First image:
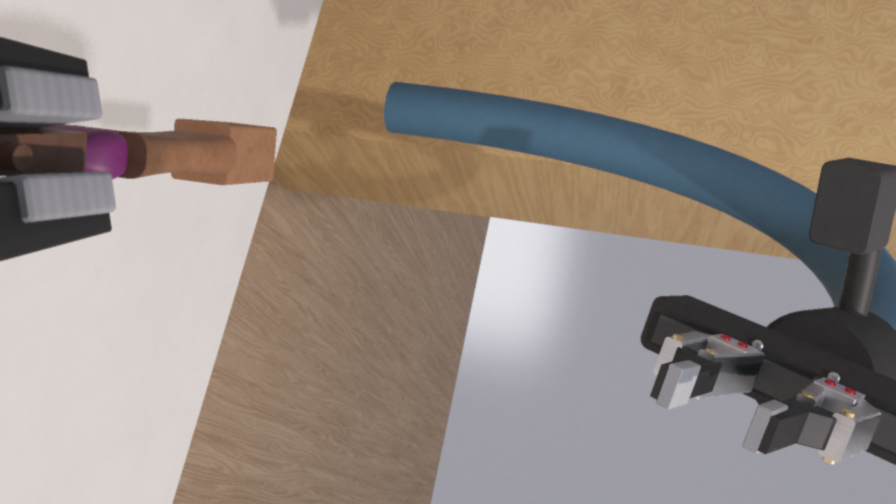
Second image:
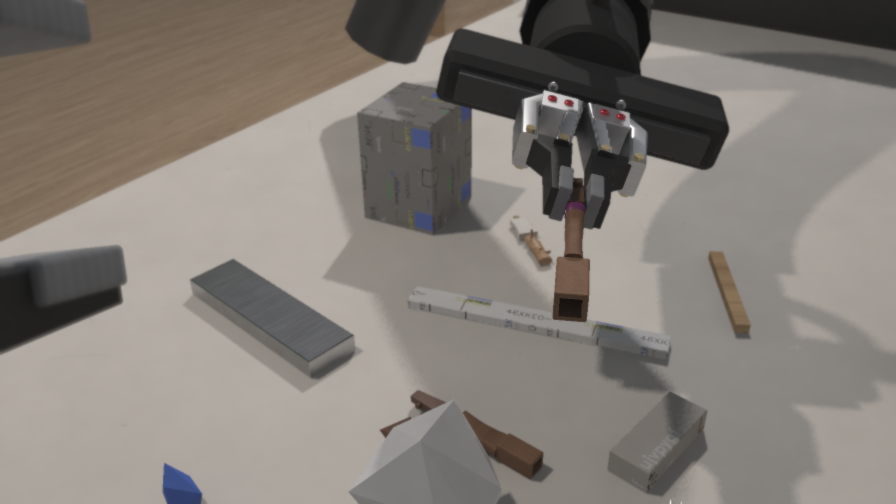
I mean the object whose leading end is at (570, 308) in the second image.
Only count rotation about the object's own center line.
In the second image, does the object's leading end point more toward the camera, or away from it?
Toward

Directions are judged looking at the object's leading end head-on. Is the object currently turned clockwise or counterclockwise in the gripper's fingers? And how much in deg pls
Counterclockwise, 13 deg

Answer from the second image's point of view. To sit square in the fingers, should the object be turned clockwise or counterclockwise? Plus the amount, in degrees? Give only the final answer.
Clockwise, 13 deg
